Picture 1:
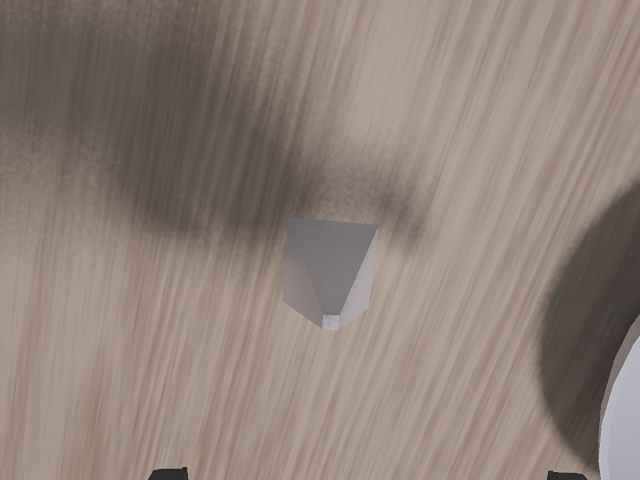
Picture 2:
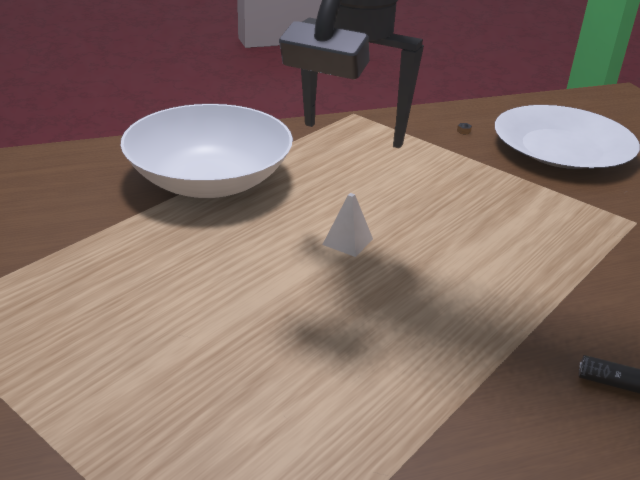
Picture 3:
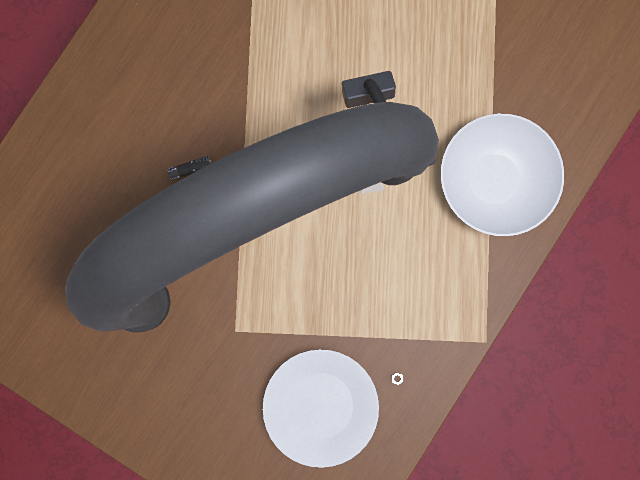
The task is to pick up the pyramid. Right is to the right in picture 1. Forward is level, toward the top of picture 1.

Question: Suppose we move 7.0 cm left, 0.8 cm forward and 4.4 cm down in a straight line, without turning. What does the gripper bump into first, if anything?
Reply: Nothing
